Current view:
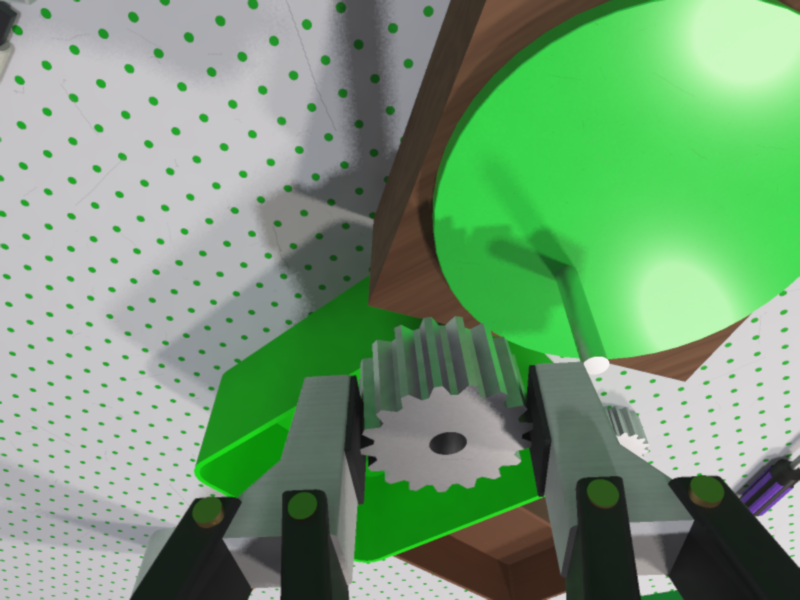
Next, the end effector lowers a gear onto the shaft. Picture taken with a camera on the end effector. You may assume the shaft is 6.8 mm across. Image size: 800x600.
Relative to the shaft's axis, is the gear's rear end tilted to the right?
yes
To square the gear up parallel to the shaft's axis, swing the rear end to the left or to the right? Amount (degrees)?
left, 4°
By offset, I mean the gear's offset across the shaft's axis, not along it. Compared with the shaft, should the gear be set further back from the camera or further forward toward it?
Further back
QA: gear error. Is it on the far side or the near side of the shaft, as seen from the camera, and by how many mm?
Near side, 29.7 mm
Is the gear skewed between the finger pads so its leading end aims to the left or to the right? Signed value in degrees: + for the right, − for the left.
-4
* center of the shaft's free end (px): (595,365)
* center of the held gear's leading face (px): (437,374)
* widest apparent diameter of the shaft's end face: 27 px
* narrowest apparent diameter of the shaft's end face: 17 px
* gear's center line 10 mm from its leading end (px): (442,410)
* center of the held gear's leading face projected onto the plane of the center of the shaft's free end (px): (433,310)
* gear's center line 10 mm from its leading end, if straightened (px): (439,411)
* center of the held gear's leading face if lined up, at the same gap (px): (616,429)
